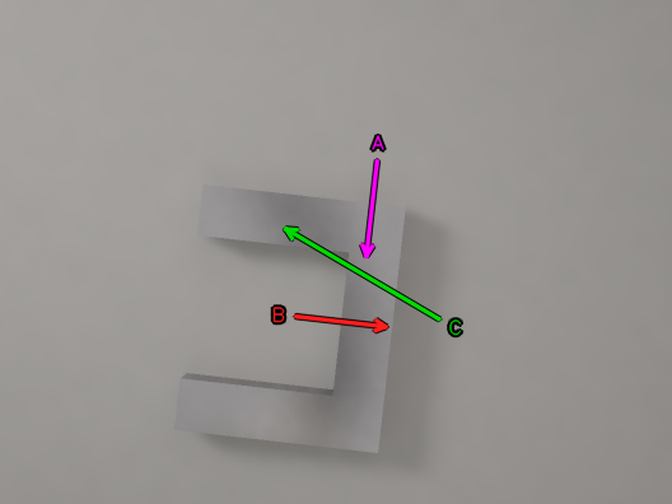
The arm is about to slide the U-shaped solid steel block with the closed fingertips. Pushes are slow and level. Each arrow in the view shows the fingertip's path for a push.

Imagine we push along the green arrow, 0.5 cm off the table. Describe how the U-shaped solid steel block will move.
It slides, and turns counterclockwise by about 35° (seen from above).
